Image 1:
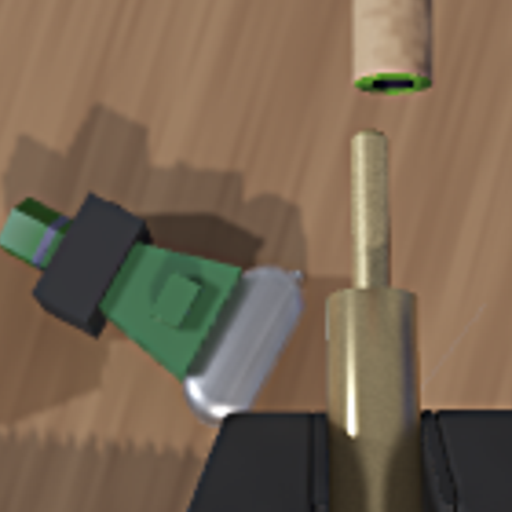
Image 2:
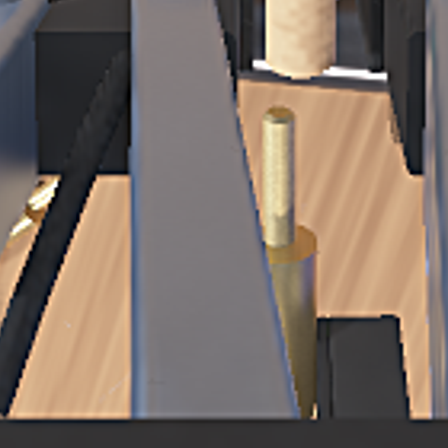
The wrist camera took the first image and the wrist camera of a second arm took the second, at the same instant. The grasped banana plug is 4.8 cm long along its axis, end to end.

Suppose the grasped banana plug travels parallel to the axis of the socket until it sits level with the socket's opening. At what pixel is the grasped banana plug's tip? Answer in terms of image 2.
(279, 68)
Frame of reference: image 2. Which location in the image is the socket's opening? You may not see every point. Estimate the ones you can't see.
(300, 57)
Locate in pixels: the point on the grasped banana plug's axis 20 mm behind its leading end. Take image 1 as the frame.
(372, 318)
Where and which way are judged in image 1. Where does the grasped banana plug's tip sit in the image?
(369, 135)
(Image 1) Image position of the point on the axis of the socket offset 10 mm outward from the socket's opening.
(393, 175)
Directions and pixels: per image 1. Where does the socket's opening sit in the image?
(393, 83)
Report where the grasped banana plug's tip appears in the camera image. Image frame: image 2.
(278, 111)
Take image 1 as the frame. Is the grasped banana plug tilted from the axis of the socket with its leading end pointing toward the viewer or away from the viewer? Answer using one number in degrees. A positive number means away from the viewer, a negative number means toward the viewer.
7
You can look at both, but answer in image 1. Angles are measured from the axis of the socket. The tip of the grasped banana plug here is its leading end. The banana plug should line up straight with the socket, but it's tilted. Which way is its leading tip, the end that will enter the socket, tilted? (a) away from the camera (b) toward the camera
a
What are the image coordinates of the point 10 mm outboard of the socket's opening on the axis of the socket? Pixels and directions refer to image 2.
(299, 126)
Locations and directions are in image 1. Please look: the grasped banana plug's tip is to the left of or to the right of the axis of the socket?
left
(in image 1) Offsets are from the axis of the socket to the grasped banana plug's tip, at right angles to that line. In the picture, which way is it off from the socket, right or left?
left
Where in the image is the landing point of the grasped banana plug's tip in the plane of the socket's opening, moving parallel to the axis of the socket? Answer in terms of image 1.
(369, 77)
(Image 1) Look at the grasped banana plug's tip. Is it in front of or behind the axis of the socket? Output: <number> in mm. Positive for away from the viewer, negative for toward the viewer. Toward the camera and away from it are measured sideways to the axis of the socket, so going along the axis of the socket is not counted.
-2.4
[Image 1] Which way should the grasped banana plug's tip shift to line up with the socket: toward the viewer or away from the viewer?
away
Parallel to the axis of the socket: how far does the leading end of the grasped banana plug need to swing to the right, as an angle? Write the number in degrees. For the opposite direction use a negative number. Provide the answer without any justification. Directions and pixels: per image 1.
1
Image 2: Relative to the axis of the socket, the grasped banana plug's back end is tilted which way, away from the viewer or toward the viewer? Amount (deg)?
toward, 7°
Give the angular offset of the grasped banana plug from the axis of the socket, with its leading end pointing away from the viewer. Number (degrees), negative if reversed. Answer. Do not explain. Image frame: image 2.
7
